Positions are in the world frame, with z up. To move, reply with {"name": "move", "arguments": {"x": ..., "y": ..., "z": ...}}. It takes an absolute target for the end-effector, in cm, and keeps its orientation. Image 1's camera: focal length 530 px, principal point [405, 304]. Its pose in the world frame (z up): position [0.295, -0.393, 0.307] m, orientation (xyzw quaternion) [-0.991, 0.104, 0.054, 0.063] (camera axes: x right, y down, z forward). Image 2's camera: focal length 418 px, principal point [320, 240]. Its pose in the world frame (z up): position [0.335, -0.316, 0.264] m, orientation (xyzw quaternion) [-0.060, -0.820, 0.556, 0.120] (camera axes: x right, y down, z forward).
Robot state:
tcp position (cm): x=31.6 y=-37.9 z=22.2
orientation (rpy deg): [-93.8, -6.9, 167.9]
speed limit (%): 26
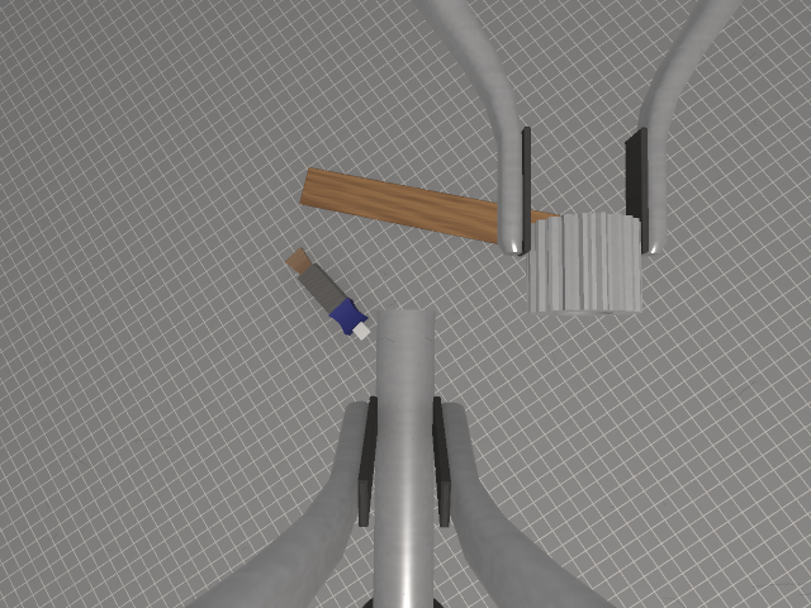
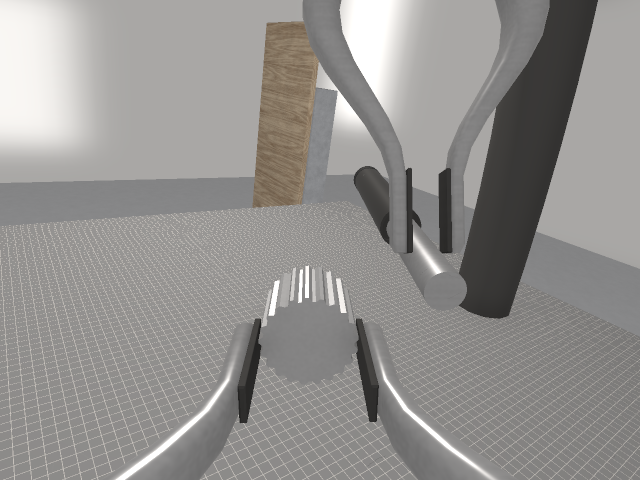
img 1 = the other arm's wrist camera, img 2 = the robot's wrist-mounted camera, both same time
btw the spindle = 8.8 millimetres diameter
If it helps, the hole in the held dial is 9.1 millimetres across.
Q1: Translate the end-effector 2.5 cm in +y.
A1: {"name": "move", "arguments": {"x": 31.6, "y": -35.4, "z": 22.2}}
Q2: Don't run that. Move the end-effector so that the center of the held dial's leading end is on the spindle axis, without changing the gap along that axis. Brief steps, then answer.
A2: Now at x=31.6 y=-37.9 z=22.2
Move by x=-2.7 y=0.6 z=0.6
x: 31.6 - 2.7 = 28.9
y: -37.9 + 0.6 = -37.3
z: 22.2 + 0.6 = 22.8
Final answer: {"name": "move", "arguments": {"x": 28.9, "y": -37.3, "z": 22.8}}
